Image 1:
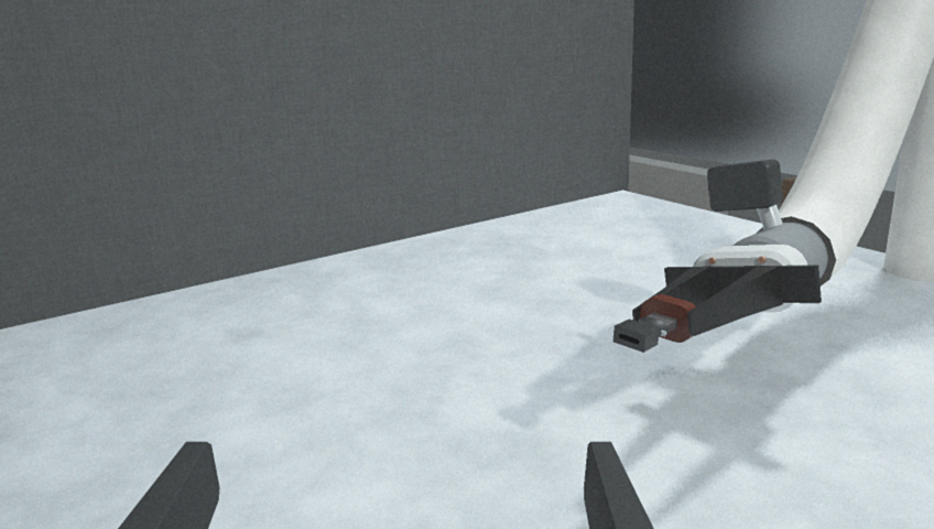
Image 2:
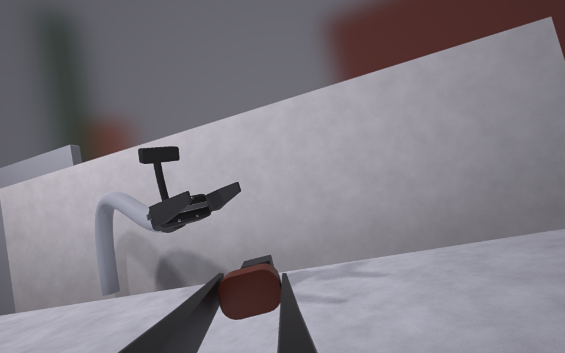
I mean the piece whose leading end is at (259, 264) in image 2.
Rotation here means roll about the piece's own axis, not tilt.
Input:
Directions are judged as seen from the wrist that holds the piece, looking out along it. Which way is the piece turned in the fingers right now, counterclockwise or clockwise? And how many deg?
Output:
14.2° counterclockwise

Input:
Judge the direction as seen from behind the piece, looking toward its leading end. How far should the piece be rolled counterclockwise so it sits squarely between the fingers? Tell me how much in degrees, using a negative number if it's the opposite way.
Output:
-14.2

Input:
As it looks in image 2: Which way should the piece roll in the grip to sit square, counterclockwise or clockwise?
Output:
Clockwise

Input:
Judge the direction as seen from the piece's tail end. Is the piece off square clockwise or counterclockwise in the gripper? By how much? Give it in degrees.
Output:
14.2° counterclockwise
